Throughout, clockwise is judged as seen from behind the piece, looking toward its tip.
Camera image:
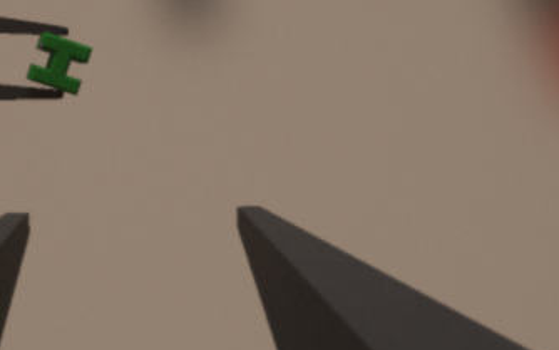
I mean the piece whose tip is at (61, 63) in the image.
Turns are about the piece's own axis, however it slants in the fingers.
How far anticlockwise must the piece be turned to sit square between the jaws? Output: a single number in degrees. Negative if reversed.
-14.6
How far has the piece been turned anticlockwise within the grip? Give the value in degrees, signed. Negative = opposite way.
14.6
